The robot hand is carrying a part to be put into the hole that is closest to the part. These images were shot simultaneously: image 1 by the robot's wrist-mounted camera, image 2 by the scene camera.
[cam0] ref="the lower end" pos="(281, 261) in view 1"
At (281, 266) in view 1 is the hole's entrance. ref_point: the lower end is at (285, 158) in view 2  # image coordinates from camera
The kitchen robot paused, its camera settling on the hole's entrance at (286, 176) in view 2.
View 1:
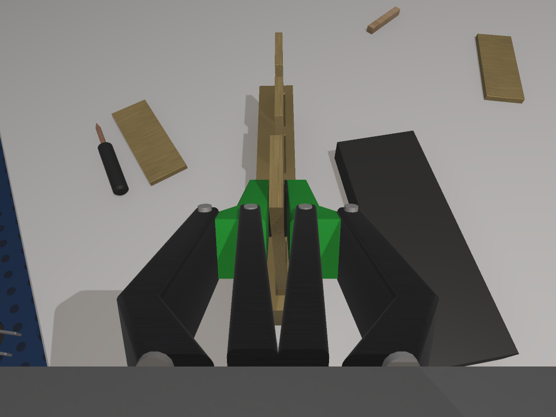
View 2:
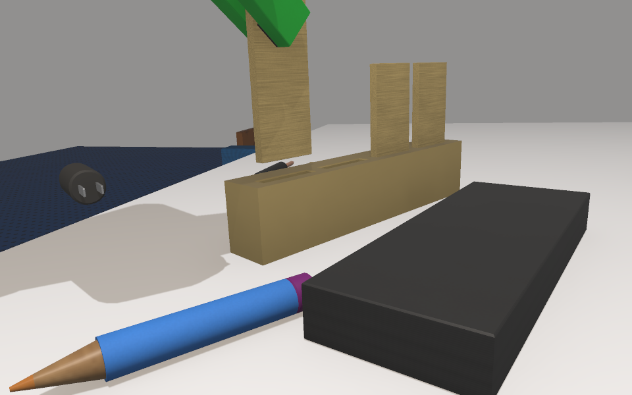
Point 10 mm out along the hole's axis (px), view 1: (280, 260)
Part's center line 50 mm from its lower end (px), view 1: (279, 223)
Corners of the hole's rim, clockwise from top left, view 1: (276, 241), (286, 240), (286, 294), (276, 294)
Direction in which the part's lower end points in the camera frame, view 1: [0.03, 0.50, 0.87]
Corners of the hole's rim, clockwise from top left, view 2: (256, 181), (306, 169), (314, 171), (264, 182)
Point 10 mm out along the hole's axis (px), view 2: (285, 157)
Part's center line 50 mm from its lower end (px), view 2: (279, 59)
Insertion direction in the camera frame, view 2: [0.04, 0.97, 0.25]
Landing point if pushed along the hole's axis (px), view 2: (286, 176)
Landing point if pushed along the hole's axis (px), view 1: (281, 267)
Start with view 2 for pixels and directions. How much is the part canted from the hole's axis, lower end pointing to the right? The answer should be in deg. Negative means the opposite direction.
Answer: 0.1
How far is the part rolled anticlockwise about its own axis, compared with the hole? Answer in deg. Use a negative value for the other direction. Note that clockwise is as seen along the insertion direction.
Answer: 0.0
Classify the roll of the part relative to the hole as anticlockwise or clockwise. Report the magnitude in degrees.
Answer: 0.0°
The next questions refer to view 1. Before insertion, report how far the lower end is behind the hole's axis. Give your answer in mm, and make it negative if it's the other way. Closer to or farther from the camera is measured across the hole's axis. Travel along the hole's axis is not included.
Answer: -0.5
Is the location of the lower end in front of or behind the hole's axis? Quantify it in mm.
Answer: In front, 0.5 mm
